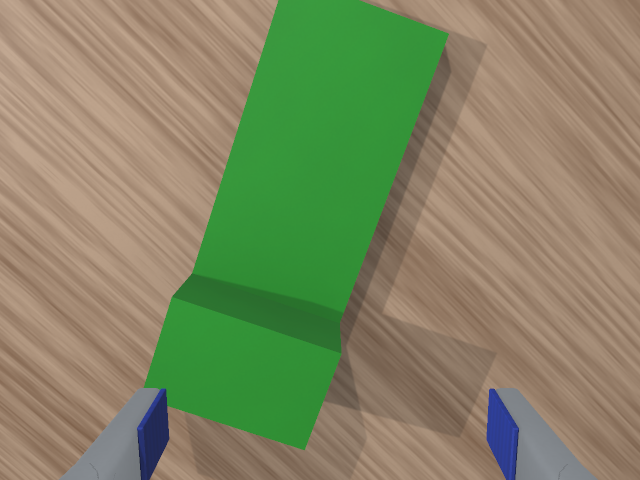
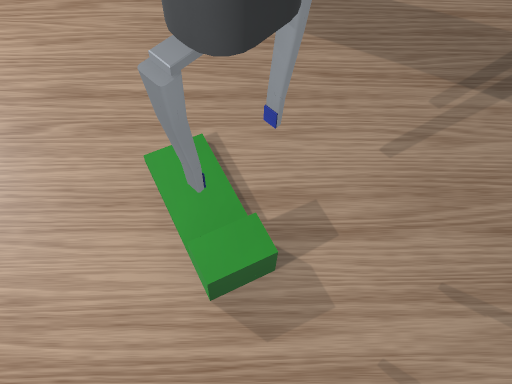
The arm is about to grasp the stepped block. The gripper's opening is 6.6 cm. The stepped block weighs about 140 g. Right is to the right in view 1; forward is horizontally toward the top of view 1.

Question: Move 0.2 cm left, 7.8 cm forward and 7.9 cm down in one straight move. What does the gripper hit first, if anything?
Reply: Nothing

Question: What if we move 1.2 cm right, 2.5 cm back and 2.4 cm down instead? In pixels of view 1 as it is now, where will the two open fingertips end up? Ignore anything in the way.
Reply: [245, 456] and [503, 457]

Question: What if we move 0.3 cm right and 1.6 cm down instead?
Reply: [200, 380] and [483, 380]

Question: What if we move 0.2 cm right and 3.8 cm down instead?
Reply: [211, 344] and [455, 343]
